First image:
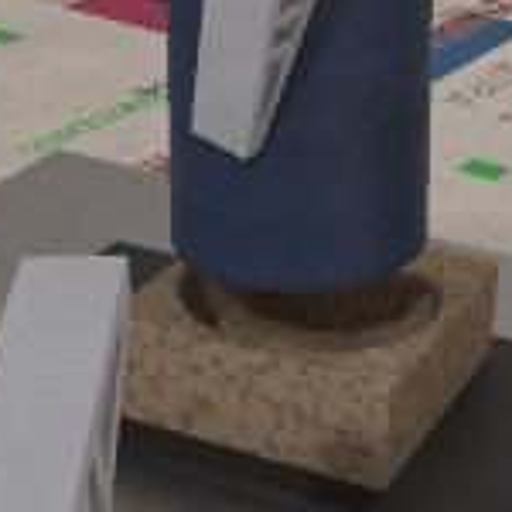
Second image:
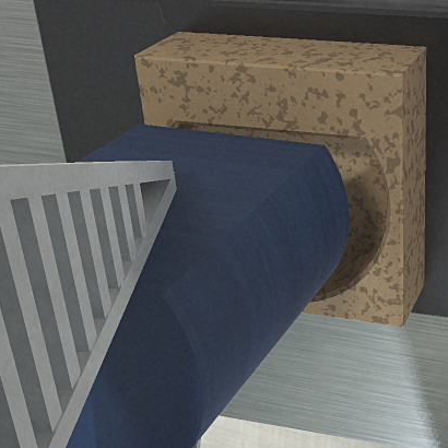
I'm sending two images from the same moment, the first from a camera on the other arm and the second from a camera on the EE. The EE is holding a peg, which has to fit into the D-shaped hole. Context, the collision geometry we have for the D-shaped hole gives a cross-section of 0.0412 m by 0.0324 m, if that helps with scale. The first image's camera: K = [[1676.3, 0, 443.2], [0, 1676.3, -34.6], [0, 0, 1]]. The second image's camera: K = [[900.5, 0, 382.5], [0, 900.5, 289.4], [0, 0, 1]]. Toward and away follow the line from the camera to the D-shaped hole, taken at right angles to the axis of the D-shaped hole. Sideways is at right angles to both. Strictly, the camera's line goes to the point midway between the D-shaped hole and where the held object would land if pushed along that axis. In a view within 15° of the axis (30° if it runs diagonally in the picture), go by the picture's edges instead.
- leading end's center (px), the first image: (300, 234)
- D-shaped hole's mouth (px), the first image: (312, 286)
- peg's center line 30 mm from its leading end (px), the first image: (300, 56)
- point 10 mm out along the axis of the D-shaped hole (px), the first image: (315, 228)
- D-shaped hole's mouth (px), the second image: (273, 197)
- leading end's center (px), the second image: (236, 200)
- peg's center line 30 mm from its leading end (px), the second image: (138, 284)
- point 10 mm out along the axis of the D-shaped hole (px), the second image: (250, 221)
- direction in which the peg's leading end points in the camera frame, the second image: [0.33, -0.48, 0.81]
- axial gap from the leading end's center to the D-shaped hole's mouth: 7.2 mm
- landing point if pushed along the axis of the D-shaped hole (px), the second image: (252, 183)
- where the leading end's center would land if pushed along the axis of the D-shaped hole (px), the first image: (298, 275)

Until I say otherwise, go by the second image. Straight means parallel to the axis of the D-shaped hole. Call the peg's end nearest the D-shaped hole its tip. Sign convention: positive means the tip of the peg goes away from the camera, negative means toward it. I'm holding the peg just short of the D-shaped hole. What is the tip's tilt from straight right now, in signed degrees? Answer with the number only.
-2

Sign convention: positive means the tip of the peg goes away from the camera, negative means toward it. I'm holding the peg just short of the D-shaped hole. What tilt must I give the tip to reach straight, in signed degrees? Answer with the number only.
2

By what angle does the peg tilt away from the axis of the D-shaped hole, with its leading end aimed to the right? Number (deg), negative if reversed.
2

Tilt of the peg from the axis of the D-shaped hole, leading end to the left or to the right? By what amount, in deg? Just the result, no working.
right, 2°

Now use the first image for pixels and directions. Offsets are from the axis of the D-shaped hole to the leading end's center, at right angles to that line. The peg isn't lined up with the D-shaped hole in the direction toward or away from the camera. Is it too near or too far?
Too far

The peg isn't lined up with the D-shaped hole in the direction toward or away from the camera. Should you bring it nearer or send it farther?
Nearer
